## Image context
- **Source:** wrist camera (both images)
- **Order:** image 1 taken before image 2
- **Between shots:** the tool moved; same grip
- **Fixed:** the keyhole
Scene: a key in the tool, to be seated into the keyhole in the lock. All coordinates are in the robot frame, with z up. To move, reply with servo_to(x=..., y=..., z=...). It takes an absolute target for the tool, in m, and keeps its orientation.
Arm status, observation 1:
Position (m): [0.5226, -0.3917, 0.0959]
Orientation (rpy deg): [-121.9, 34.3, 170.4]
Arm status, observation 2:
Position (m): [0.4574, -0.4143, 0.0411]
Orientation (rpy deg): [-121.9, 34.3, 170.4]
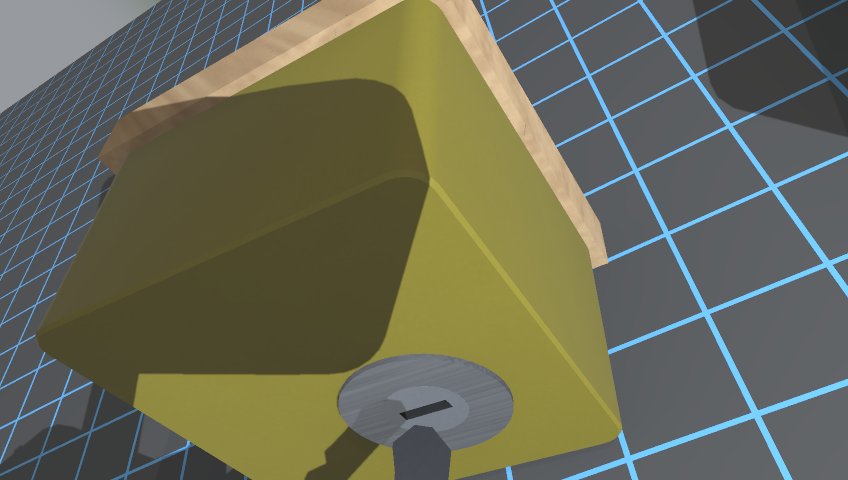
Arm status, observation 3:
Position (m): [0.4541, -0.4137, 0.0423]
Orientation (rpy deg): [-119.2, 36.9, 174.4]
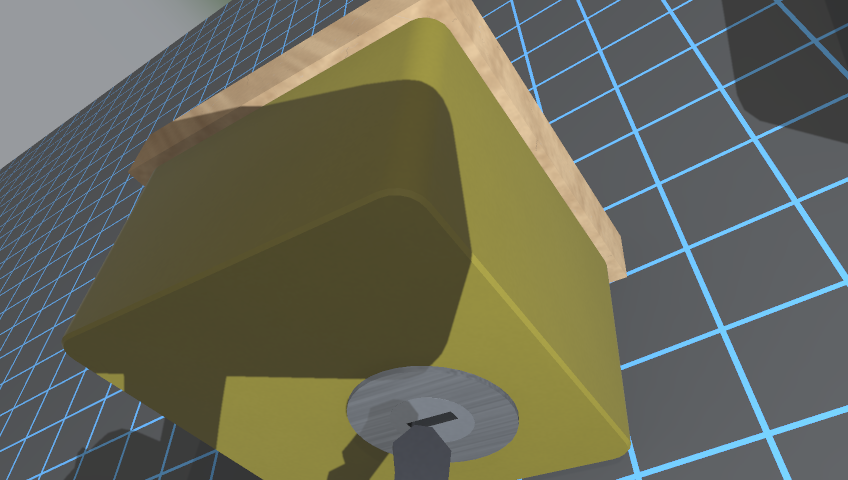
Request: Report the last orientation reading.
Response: [-119.2, 36.9, 174.4]
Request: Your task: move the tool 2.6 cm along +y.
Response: servo_to(x=0.4541, y=-0.3877, z=0.0423)
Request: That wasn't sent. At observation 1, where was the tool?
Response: [0.5226, -0.3917, 0.0959]
